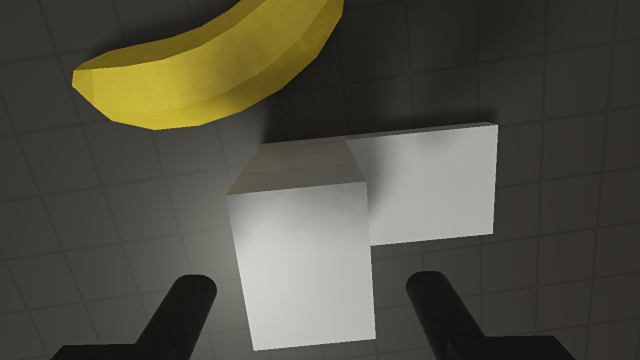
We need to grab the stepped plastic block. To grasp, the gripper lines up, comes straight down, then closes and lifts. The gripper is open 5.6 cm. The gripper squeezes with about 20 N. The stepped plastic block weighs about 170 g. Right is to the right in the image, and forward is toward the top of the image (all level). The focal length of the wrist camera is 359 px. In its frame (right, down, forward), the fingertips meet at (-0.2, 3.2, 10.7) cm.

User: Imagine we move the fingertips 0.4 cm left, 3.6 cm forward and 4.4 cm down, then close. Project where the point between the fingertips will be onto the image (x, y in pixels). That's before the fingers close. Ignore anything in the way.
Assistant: (301, 139)

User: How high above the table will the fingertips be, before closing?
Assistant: 2.9 cm

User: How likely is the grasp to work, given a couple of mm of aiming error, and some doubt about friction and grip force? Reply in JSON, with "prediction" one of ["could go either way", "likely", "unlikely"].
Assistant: {"prediction": "could go either way"}

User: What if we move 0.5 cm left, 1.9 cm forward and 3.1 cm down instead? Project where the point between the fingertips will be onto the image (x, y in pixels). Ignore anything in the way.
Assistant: (298, 193)

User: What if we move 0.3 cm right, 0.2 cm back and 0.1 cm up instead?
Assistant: (322, 294)
